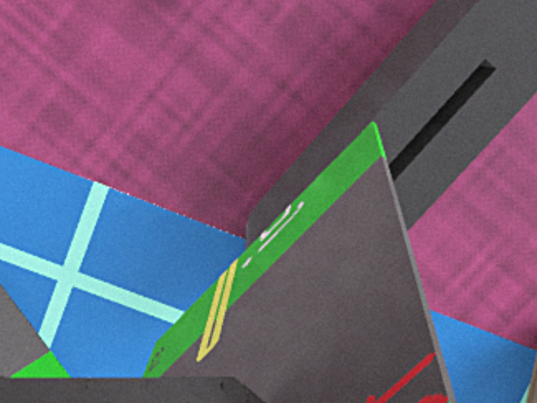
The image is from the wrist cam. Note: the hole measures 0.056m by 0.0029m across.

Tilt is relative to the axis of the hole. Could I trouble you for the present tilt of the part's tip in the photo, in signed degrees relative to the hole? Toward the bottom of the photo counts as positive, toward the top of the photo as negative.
-5°

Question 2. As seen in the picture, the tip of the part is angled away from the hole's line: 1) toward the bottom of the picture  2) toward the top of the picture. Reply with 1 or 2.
2

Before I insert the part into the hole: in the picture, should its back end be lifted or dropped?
Lifted

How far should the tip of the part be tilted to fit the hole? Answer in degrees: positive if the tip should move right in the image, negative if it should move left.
-5°

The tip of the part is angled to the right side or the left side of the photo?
It is angled to the right side.

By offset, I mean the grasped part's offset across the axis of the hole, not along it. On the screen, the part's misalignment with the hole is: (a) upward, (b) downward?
(b) downward

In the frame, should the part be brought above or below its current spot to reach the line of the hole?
Above

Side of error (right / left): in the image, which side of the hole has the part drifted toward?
Left
